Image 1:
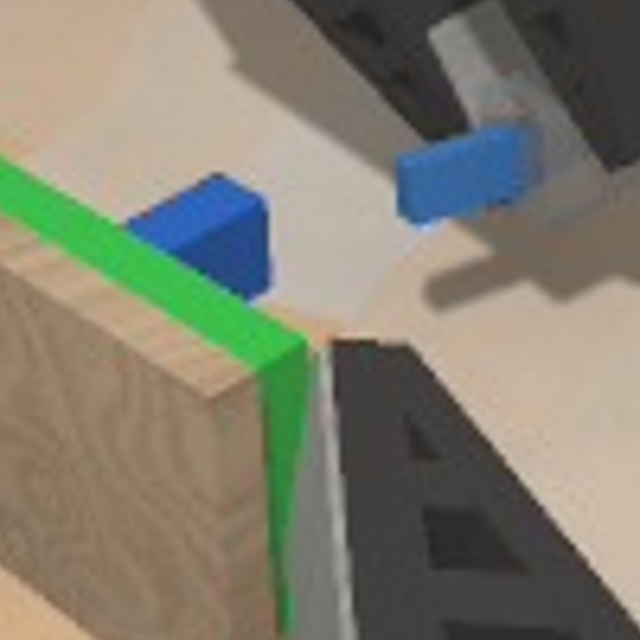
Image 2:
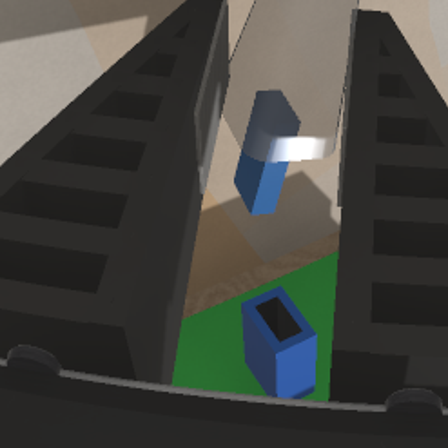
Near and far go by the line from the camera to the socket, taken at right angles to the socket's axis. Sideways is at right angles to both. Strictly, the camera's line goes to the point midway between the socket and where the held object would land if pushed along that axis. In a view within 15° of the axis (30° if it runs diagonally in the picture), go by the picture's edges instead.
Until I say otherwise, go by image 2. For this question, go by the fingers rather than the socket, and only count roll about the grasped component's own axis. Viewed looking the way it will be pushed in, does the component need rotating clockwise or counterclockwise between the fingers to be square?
clockwise

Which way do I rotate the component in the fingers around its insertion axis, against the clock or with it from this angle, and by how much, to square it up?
With the clock, 28°

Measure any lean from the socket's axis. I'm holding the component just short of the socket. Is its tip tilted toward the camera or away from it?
Toward the camera.

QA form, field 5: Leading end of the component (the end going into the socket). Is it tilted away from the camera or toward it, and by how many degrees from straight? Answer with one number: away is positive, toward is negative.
-9°

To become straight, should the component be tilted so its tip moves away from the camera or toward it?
It should be tilted so its tip moves away from the camera.

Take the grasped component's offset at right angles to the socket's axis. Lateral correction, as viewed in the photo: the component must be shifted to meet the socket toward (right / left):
Right

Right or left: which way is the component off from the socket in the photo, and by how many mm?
Left, 3.7 mm

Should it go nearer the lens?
Yes

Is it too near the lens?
No

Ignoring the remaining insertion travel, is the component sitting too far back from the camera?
Yes.

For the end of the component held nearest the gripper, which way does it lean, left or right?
right

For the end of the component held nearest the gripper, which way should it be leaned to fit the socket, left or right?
left

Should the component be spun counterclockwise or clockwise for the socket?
Counterclockwise

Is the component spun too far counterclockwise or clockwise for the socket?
Clockwise

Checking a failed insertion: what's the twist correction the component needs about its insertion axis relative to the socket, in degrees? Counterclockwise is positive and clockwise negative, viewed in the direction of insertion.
8°
